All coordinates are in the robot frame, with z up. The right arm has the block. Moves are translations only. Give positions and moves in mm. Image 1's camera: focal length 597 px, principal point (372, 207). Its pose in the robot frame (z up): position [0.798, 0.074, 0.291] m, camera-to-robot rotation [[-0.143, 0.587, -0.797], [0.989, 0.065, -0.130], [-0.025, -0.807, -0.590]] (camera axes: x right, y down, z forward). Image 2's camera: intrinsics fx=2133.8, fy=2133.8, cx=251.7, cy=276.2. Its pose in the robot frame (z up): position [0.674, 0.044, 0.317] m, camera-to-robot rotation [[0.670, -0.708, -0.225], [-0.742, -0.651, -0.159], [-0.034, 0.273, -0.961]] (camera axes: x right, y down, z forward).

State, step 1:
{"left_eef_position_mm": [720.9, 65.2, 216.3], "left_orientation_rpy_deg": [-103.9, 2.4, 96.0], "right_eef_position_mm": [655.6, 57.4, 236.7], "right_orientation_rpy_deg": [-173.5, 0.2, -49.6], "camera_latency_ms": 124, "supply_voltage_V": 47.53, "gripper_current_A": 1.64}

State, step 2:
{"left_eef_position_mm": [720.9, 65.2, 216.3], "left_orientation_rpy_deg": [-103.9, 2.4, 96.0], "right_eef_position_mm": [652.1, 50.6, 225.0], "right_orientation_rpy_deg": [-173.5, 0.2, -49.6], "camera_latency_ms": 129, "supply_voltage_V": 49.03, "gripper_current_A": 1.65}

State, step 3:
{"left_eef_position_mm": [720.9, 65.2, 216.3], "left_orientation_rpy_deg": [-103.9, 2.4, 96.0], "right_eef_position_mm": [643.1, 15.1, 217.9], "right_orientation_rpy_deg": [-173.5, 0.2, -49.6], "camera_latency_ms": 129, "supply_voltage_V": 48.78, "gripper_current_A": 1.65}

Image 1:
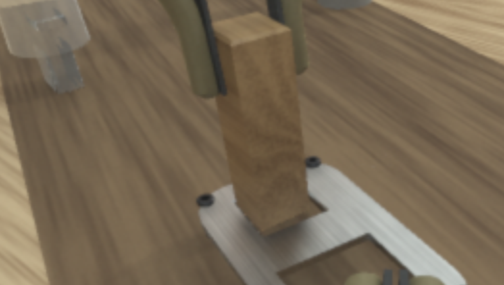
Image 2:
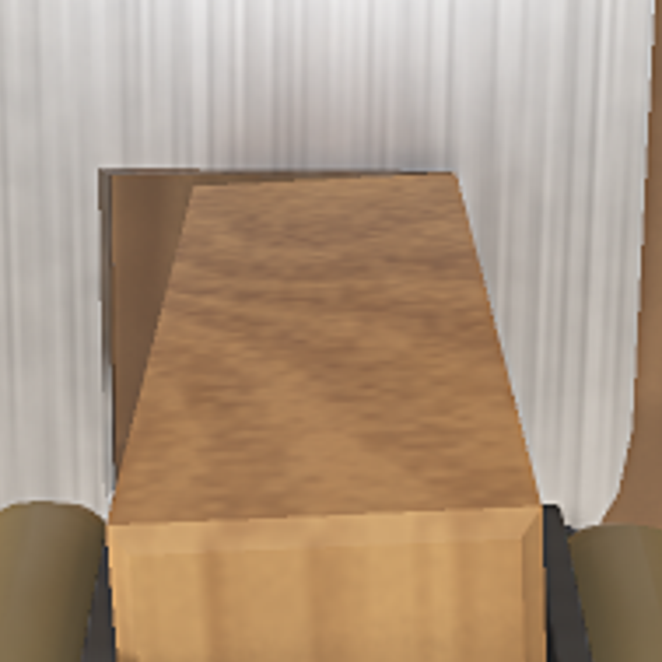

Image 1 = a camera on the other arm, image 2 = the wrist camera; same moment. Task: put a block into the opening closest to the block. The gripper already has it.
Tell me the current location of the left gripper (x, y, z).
[720.9, 65.2, 216.3]
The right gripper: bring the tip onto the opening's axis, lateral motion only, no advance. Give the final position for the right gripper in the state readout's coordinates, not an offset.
[637.8, 15.7, 217.9]
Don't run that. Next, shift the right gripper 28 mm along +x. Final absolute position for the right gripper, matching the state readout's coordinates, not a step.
[671.1, 15.1, 217.9]
